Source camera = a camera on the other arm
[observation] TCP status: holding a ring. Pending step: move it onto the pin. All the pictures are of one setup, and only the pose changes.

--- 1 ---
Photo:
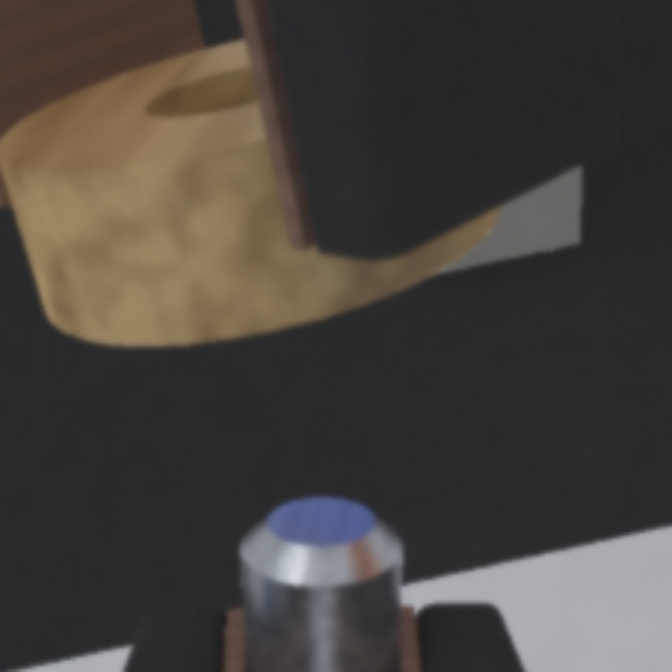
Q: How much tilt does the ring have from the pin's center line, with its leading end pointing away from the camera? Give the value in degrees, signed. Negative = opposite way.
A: -1
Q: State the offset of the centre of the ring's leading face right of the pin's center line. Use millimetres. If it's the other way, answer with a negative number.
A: -3
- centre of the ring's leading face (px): [270, 253]

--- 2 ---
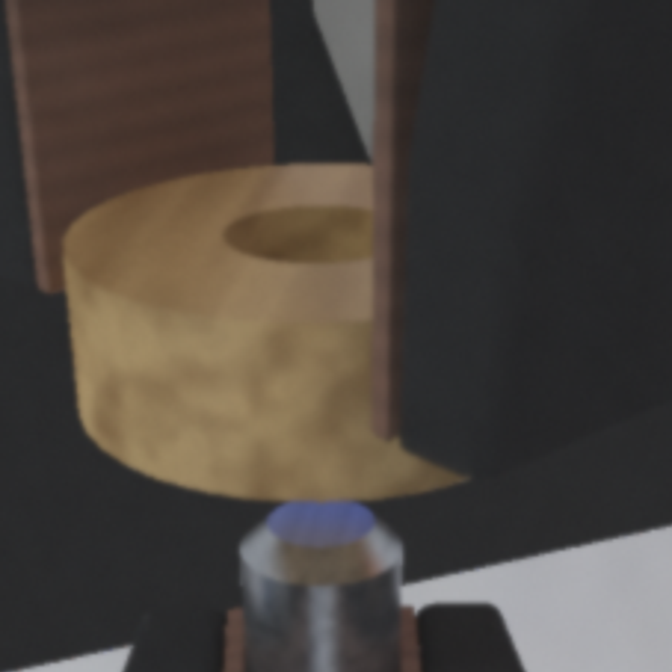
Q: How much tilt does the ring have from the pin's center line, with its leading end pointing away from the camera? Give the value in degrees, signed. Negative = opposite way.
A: 0
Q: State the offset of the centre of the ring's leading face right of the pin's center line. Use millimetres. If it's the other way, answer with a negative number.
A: 0
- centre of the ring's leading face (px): [319, 398]

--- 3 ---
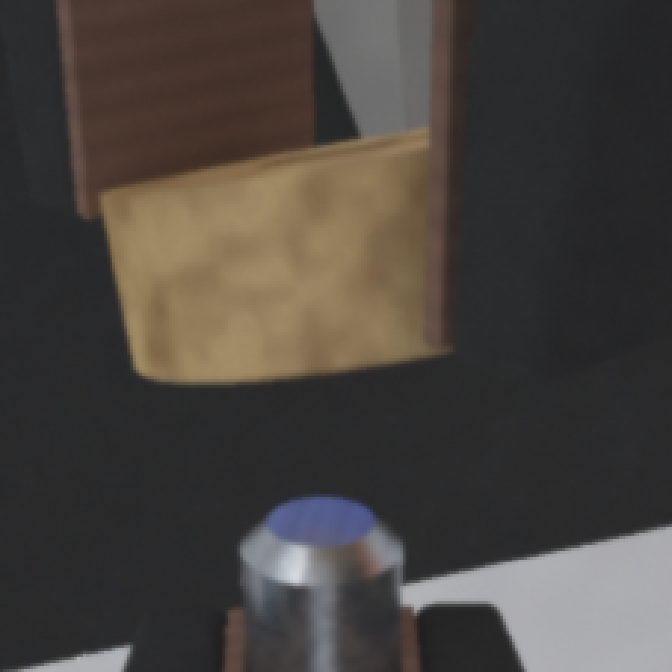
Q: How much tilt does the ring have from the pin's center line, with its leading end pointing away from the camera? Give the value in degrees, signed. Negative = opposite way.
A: -12
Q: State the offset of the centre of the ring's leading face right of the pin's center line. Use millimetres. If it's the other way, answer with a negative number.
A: 4
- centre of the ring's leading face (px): [374, 326]

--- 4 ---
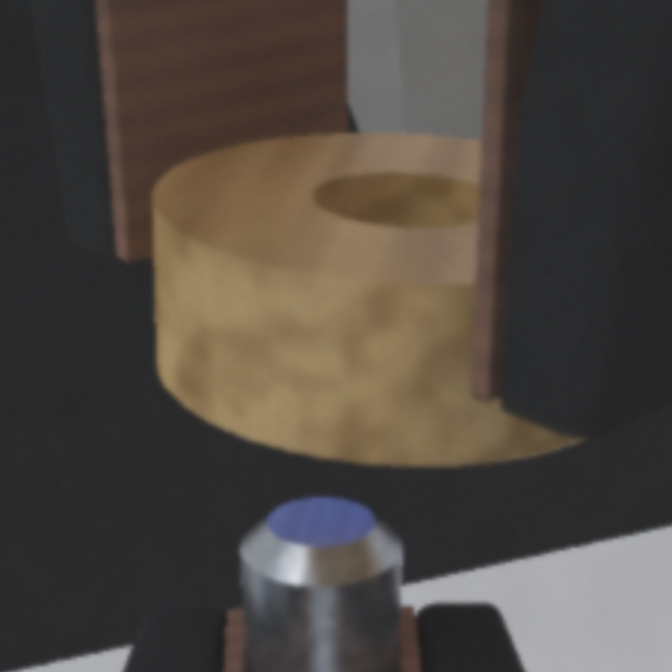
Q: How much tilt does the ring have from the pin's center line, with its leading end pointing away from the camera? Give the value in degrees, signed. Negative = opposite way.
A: 0
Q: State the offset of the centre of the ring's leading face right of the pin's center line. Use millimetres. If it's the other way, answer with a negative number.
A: 5
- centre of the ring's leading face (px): [396, 366]

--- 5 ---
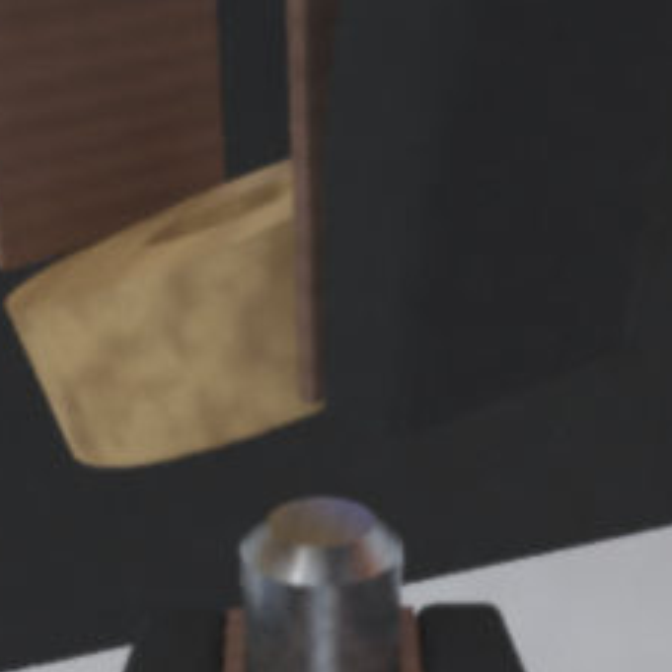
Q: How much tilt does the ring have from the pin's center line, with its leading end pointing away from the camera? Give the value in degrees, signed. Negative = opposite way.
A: -9
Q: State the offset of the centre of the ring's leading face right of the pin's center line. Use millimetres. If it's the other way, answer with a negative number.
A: -2
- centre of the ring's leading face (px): [285, 365]

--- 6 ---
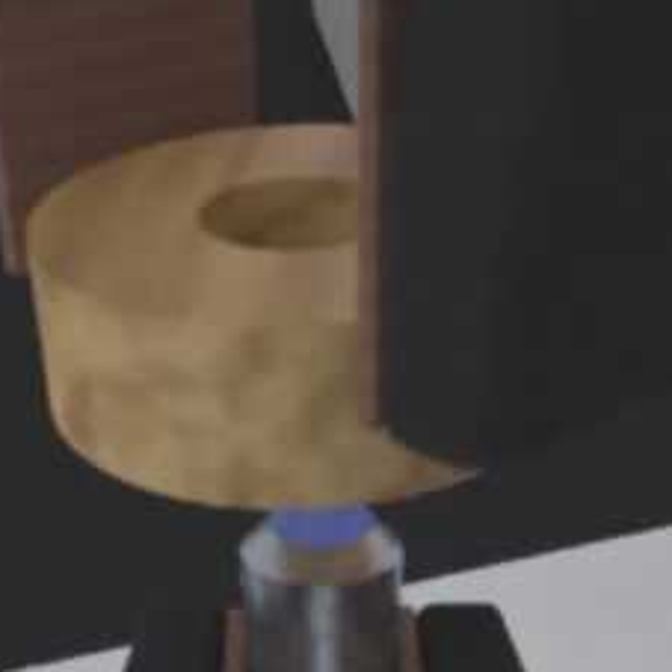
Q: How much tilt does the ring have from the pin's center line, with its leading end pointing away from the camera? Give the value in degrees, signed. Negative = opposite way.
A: 4
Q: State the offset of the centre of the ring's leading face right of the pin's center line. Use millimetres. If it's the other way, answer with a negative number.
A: -1
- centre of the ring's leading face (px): [304, 384]

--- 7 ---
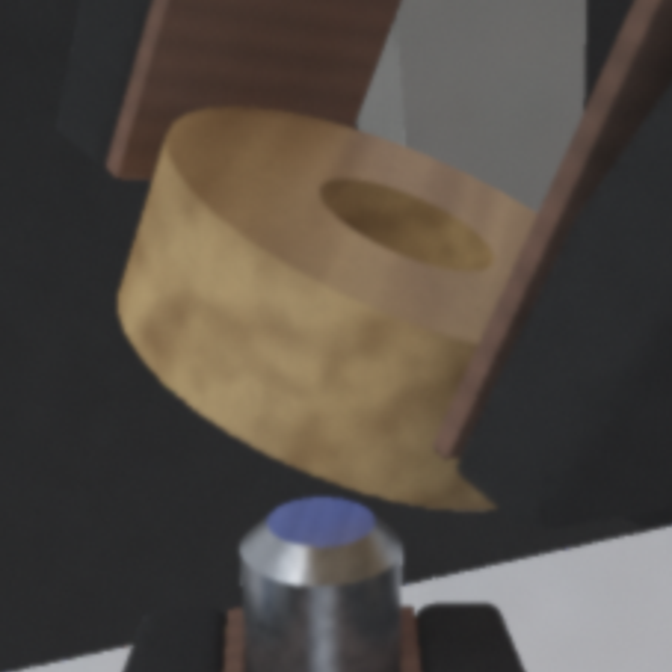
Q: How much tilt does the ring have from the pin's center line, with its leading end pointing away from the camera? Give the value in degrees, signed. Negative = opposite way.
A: 3
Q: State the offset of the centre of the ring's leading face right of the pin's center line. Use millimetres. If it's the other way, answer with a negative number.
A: 2
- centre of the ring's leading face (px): [345, 375]
